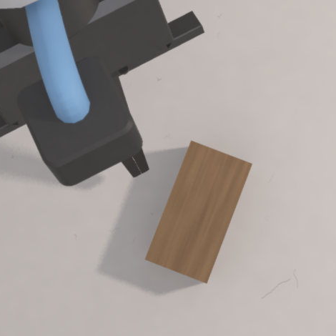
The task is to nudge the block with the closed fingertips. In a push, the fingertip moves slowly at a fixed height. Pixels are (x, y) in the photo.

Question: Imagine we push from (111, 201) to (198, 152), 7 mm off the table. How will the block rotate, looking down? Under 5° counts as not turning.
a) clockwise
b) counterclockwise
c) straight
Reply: a
